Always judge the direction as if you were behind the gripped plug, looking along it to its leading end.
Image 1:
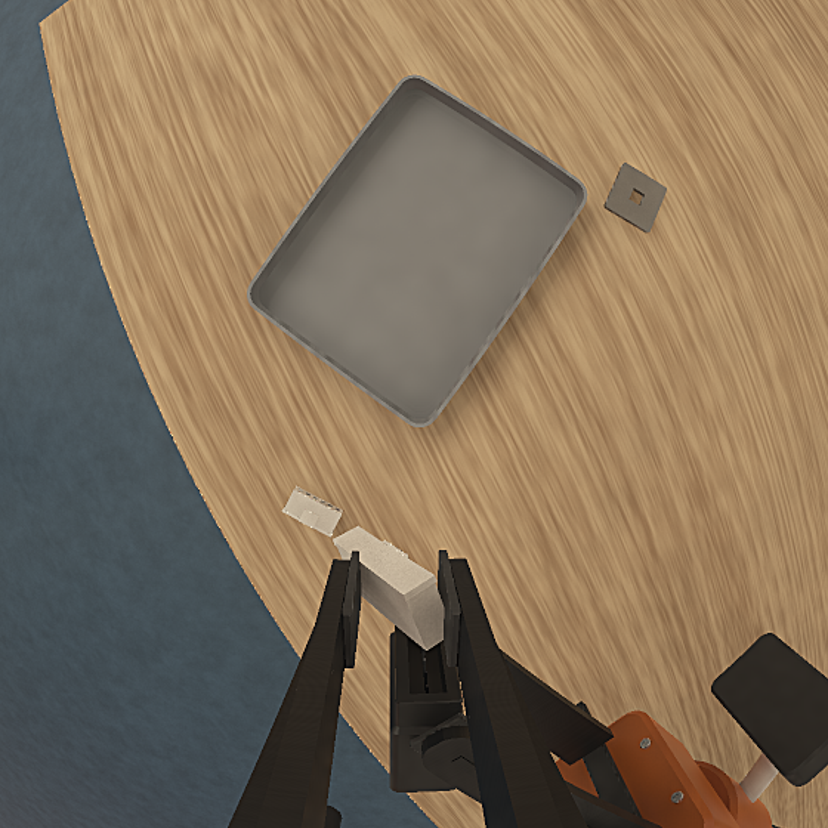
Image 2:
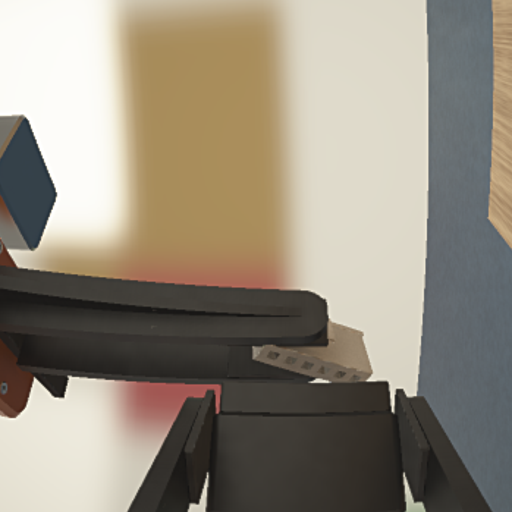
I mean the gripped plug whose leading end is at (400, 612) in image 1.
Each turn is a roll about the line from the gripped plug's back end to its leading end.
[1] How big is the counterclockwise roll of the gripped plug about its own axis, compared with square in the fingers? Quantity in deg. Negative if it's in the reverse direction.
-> 31
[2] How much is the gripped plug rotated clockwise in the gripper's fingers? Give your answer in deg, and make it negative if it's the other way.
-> -31
